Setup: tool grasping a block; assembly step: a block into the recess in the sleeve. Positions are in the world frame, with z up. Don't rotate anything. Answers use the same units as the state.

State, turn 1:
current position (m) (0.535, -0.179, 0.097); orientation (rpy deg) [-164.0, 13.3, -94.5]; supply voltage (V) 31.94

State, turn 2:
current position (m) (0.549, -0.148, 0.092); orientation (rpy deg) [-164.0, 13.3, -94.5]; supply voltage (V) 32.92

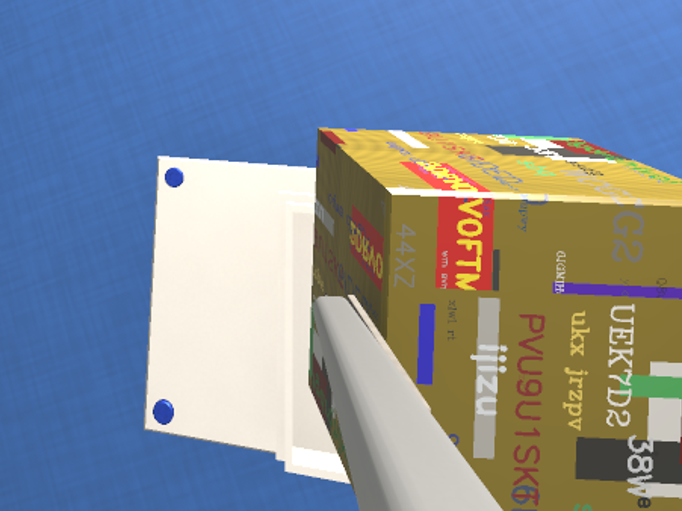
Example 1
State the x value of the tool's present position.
0.549 m
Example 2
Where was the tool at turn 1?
(0.535, -0.179, 0.097)
